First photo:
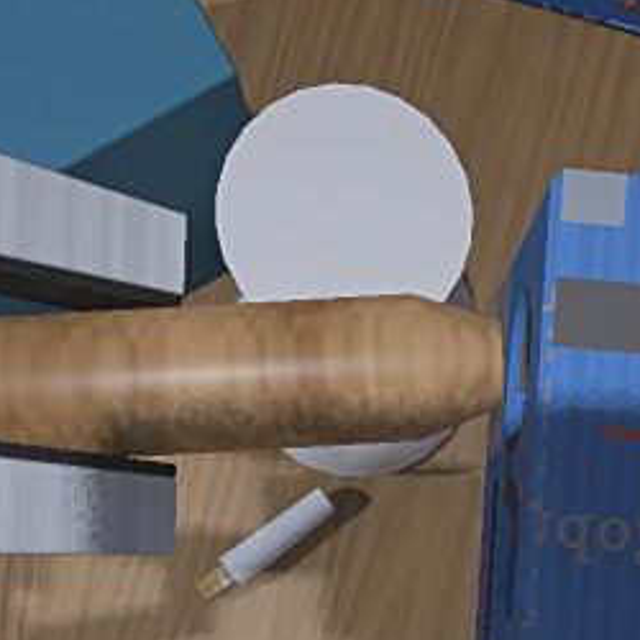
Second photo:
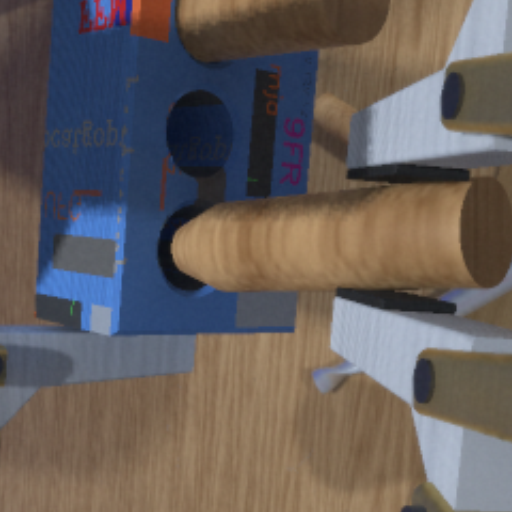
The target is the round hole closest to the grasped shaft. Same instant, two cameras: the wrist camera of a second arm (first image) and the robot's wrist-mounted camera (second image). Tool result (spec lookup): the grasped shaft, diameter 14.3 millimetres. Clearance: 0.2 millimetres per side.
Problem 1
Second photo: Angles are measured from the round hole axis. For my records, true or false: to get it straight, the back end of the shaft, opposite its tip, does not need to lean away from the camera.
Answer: True

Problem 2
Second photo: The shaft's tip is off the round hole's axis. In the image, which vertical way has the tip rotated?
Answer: Down

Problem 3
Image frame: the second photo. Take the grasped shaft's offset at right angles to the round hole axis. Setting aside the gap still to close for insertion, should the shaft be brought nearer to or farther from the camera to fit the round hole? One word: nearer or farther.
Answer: farther

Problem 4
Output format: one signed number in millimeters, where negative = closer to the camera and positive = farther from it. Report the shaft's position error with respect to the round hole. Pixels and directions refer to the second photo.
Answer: -3

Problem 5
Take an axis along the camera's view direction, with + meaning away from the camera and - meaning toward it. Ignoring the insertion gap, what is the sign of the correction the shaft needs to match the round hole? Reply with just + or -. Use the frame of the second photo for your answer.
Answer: +
